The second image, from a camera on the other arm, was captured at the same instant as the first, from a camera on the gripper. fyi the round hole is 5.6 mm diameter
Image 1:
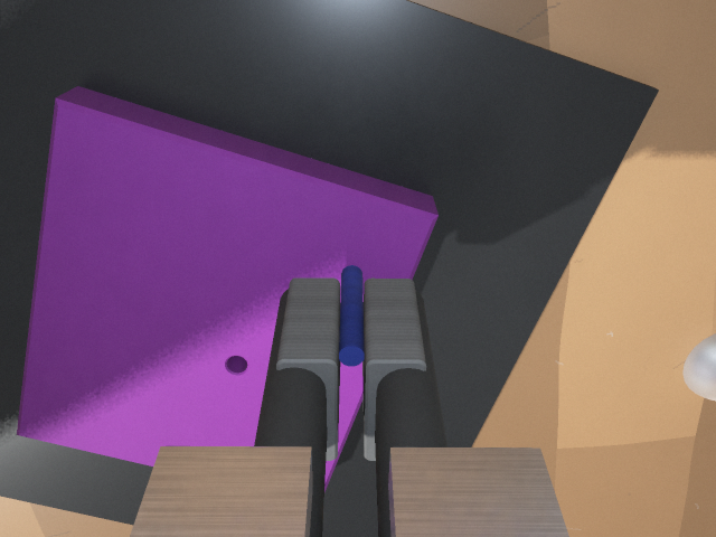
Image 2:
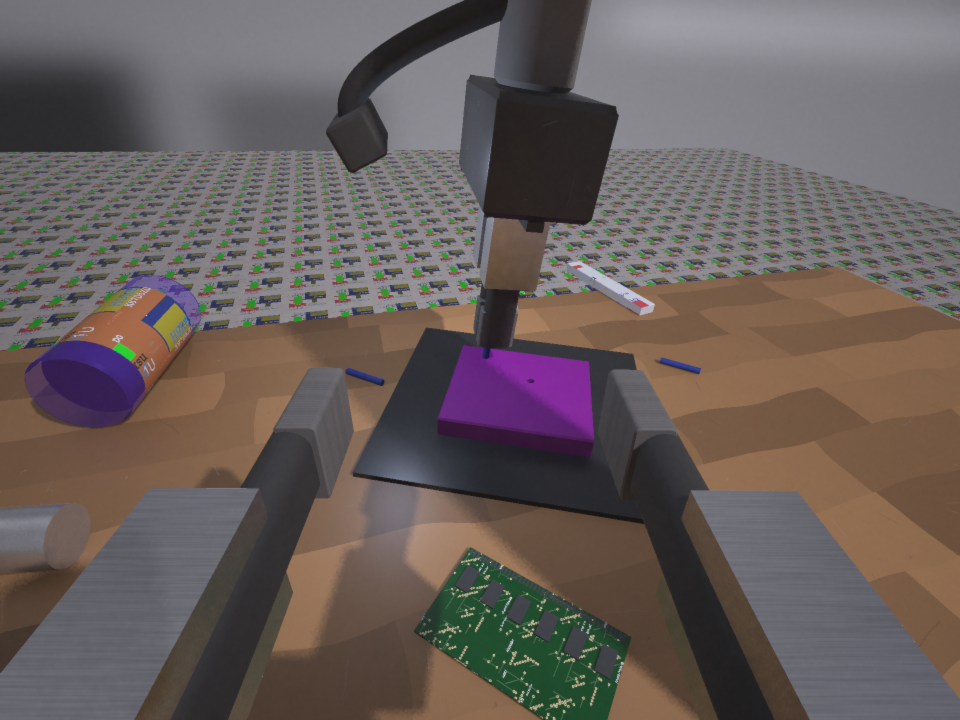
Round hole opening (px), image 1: [236, 365]
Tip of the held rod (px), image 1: [351, 274]
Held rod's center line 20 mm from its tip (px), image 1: [351, 321]
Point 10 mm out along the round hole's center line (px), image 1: [230, 388]
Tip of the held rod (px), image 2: [485, 356]
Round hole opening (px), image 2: [530, 380]
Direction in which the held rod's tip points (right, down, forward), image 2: [-0.11, 0.82, 0.56]
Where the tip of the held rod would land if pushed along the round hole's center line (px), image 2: [485, 358]
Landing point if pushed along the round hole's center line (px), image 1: [352, 272]
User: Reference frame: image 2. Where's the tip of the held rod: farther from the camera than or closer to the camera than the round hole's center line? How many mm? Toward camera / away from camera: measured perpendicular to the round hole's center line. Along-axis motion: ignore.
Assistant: 22.4 mm farther
